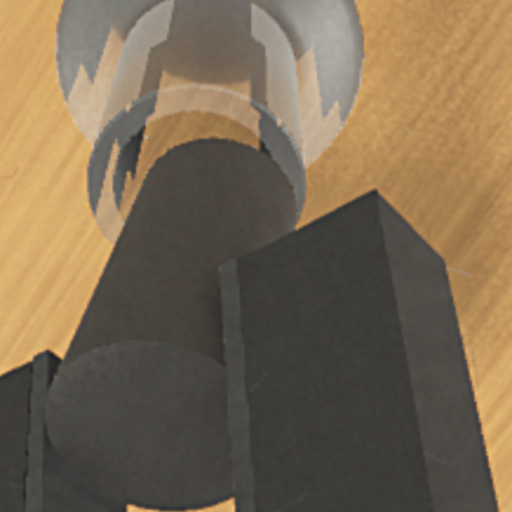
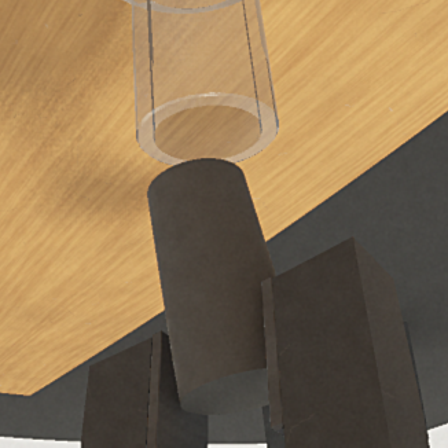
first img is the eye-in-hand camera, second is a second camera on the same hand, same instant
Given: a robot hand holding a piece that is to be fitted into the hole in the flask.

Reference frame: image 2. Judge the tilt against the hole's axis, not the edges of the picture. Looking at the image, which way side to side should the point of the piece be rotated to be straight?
Right
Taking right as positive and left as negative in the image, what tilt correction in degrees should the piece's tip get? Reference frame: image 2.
7°
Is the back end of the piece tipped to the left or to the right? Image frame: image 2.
right
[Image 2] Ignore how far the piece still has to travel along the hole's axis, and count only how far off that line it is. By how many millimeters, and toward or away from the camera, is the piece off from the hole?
2 mm away from the camera.
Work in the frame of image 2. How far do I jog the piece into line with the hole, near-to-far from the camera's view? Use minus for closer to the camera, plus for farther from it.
-2 mm
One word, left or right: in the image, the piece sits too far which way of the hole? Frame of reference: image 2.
left
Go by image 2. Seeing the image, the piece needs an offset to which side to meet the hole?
The right
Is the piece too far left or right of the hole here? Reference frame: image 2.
left
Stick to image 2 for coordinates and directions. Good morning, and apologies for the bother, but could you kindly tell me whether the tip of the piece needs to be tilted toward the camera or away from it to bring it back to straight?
Toward
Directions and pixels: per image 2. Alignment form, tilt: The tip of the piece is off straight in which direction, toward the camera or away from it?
The tip is off straight by 6° away from the camera.
